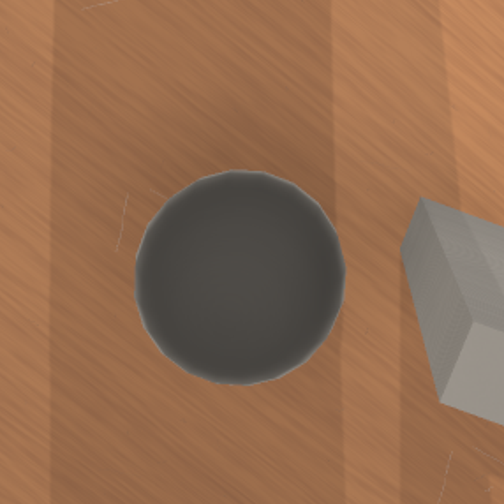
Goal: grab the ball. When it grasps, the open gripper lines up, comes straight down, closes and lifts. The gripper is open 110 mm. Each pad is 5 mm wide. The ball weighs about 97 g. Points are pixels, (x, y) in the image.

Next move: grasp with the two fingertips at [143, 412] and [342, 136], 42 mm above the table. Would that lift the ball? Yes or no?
Yes
